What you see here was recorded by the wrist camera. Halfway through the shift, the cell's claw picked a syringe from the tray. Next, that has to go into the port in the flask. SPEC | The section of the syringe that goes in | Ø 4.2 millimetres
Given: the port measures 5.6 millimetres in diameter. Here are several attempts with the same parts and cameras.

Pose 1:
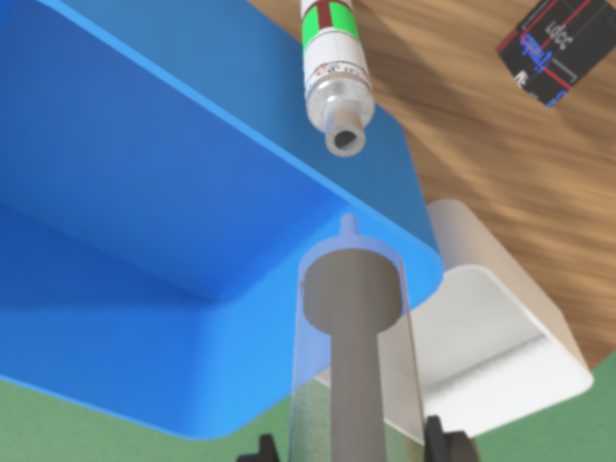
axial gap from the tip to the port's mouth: 25.7 mm

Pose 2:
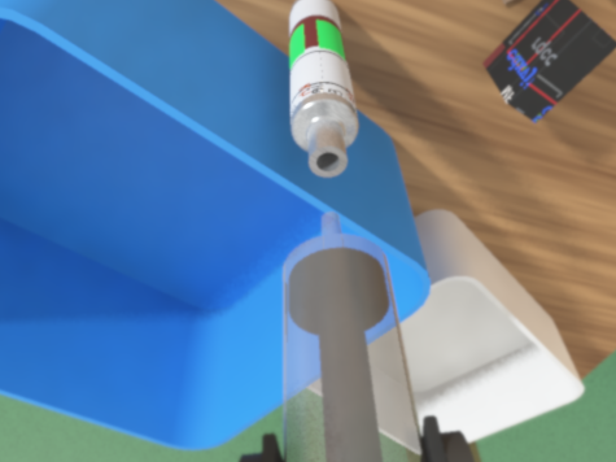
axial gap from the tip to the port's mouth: 24.2 mm

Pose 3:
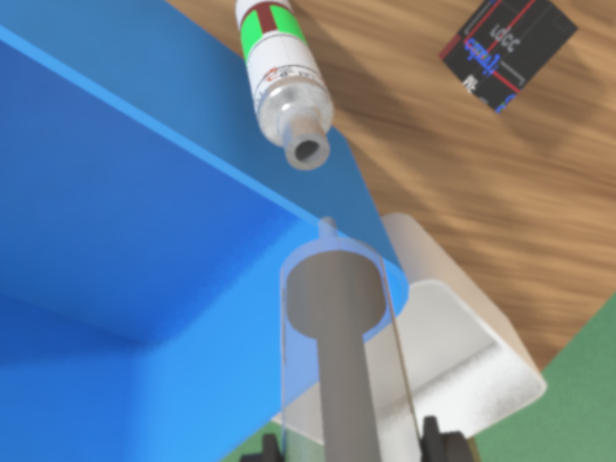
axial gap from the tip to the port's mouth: 12.0 mm

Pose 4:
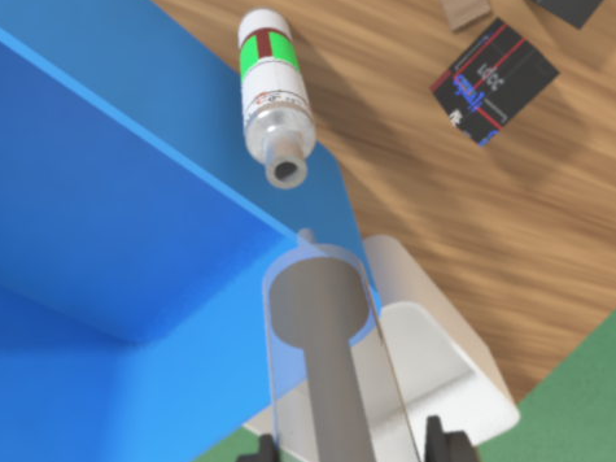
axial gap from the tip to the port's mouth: 17.6 mm

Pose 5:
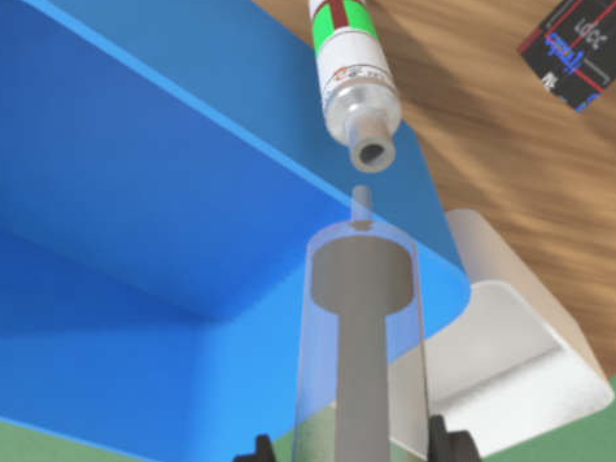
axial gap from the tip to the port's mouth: 11.4 mm

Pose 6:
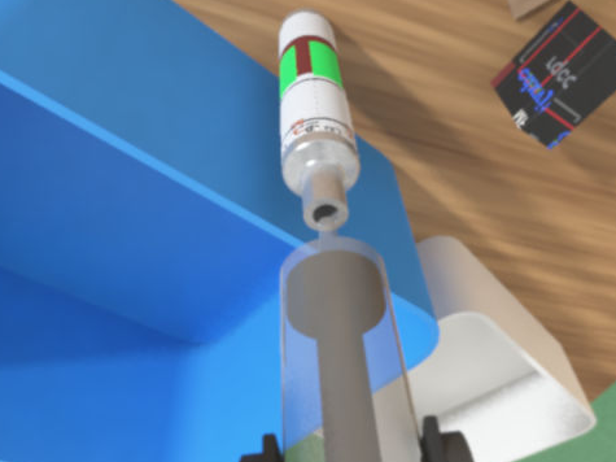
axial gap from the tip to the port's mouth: 2.4 mm

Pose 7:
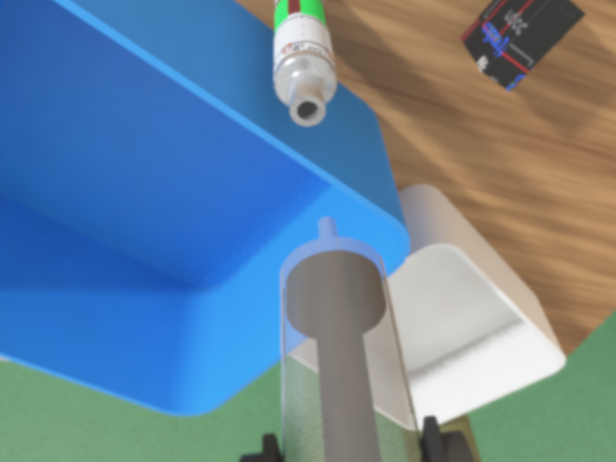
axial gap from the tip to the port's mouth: 40.7 mm

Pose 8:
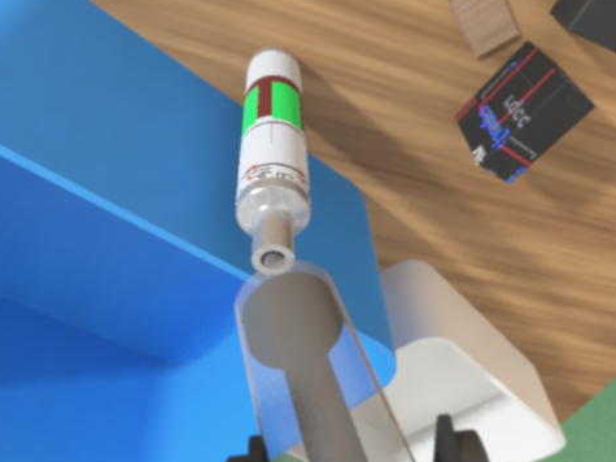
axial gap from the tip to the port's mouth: 3.0 mm
